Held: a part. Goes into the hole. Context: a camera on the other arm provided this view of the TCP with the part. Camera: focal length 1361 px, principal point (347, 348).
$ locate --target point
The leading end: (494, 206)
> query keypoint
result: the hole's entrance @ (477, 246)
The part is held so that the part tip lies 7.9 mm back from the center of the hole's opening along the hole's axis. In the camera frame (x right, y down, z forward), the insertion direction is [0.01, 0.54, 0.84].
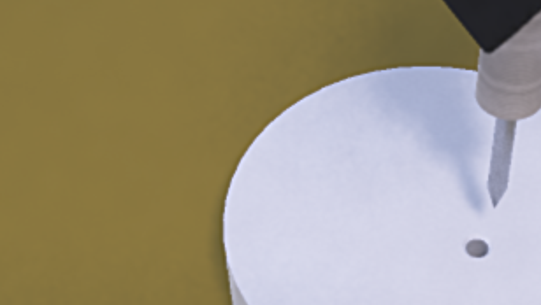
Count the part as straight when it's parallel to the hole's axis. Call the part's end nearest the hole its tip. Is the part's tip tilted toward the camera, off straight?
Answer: Yes.
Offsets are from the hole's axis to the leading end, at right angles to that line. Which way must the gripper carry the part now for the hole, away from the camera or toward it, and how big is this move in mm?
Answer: Toward the camera, 2 mm.
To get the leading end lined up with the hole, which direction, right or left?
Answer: left
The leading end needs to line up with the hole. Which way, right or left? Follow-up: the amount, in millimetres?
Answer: 2 mm left
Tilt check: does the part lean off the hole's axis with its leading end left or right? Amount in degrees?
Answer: 0.1° left
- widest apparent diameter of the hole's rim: 23 px
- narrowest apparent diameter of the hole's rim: 18 px
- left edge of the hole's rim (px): (466, 244)
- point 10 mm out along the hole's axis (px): (482, 204)
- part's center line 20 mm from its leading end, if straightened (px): (507, 114)
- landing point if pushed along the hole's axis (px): (490, 238)
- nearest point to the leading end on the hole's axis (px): (481, 213)
